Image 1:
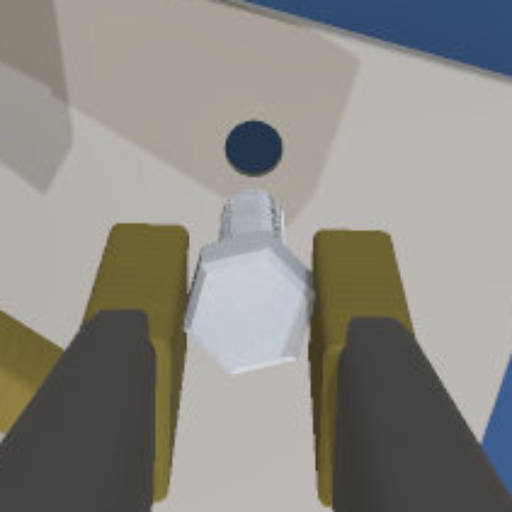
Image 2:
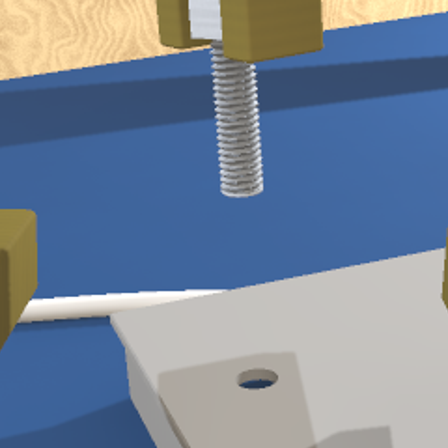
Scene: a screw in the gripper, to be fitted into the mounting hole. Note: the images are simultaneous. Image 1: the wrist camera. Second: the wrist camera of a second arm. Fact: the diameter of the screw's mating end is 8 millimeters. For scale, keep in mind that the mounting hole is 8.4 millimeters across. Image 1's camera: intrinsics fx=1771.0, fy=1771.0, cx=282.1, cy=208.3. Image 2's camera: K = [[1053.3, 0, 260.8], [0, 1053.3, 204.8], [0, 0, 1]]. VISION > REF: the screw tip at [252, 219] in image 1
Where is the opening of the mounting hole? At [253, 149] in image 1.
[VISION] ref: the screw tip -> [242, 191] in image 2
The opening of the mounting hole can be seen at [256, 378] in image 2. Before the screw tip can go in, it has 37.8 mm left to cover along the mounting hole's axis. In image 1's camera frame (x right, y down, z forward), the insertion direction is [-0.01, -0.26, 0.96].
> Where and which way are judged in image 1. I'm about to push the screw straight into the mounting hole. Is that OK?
Yes. It's lined up and straight, so slide it straight in.
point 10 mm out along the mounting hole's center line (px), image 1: [253, 165]
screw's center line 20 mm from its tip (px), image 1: [250, 267]
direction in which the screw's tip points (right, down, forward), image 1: [-0.01, -0.26, 0.96]
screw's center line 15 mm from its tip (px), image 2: [236, 110]
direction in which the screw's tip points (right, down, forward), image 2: [0.06, 0.95, 0.31]
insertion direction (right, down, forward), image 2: [0.06, 0.95, 0.31]
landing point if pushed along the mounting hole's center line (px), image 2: [255, 378]
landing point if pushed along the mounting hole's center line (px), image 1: [254, 148]

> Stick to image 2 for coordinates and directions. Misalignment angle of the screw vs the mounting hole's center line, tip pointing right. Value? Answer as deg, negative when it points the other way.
0

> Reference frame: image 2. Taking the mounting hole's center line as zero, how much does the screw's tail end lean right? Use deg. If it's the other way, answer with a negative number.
0
